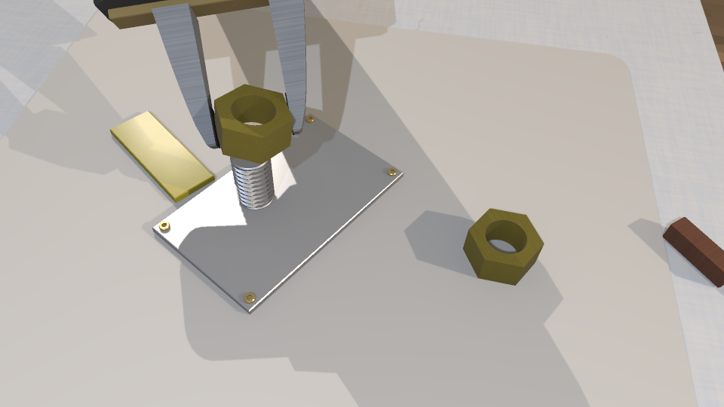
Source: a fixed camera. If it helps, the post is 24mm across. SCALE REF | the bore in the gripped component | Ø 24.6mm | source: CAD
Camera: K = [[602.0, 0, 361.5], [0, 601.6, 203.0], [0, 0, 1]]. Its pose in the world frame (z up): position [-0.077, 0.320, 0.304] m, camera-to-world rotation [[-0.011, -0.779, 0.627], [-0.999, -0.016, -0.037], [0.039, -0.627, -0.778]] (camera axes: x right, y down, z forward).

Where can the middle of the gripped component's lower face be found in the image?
[252, 136]

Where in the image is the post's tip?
[249, 154]

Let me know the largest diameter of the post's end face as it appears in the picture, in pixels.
37 px

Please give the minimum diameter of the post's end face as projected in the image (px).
27 px

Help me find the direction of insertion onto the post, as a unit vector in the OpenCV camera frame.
[-0.04, 0.63, 0.78]

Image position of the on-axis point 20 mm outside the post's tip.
[246, 130]

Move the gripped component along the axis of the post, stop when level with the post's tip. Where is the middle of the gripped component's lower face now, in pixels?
[255, 154]

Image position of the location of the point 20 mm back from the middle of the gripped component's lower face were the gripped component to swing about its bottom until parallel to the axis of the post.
[248, 110]

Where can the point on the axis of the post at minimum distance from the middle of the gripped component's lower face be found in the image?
[247, 137]

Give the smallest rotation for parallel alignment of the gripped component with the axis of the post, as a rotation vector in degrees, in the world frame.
[-7, -1, 0]

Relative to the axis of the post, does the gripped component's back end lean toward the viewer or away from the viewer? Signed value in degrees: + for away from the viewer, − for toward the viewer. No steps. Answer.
0

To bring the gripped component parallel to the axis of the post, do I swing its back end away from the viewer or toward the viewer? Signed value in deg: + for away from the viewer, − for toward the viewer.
0

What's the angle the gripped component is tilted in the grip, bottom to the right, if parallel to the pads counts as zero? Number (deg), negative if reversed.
-13

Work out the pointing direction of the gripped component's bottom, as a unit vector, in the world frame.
[-0.03, 0.13, -0.99]

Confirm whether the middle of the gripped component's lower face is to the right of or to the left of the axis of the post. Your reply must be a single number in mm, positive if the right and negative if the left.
3

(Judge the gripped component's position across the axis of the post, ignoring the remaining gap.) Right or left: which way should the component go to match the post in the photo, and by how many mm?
Left, 3 mm

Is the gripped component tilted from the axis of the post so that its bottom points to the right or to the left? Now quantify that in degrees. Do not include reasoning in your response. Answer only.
Left, 7°

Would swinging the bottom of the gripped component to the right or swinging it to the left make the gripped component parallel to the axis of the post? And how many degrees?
Right, 7°
